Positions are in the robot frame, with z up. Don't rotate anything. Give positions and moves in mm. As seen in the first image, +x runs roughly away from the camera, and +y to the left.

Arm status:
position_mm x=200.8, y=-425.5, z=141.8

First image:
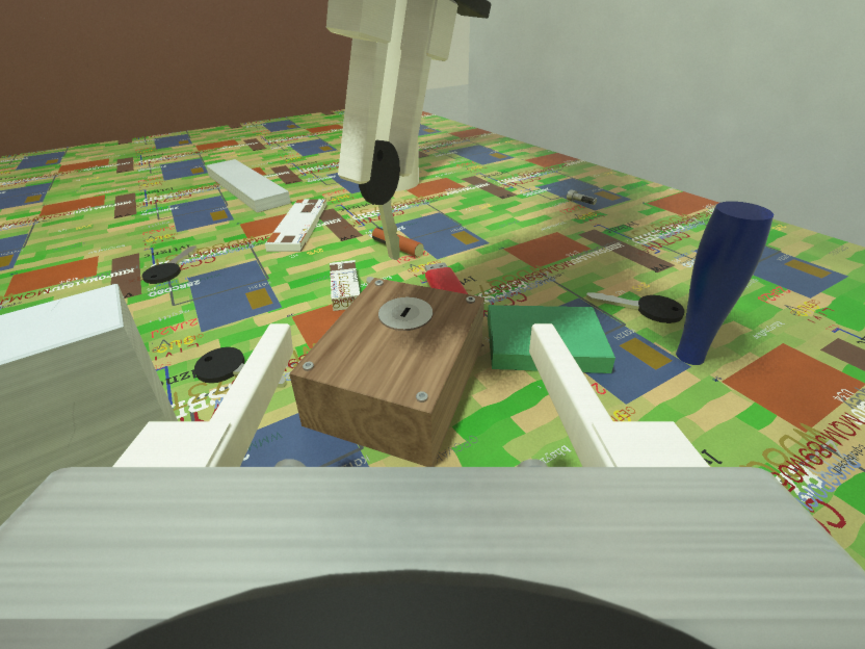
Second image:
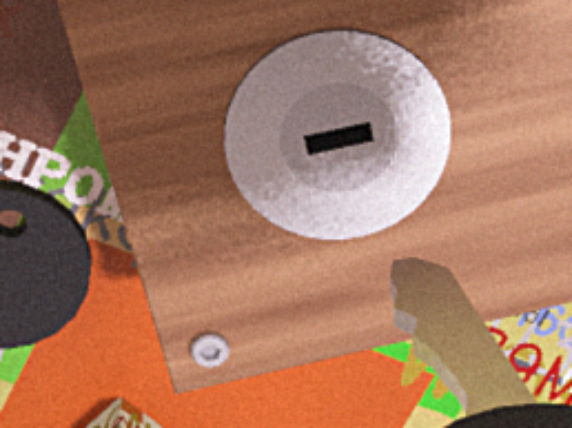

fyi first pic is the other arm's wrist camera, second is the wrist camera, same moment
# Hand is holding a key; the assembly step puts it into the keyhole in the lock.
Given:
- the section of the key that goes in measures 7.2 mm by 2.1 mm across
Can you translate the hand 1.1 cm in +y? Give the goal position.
x=200.8, y=-414.5, z=141.8
